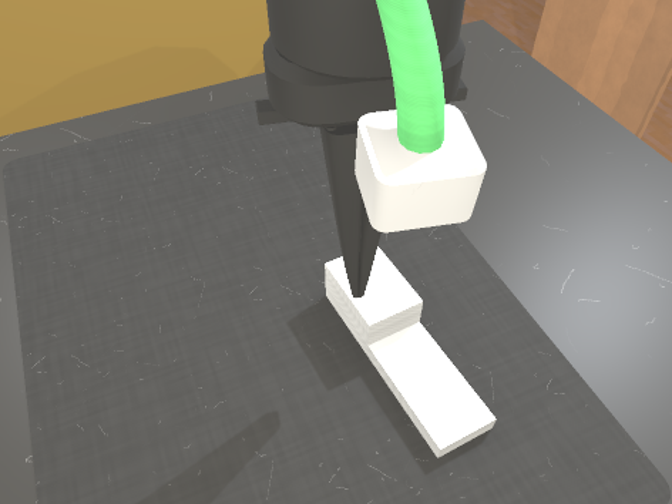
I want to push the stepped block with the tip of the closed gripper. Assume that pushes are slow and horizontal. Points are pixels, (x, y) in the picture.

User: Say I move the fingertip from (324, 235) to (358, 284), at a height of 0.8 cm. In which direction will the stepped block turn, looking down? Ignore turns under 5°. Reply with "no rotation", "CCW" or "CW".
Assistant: no rotation
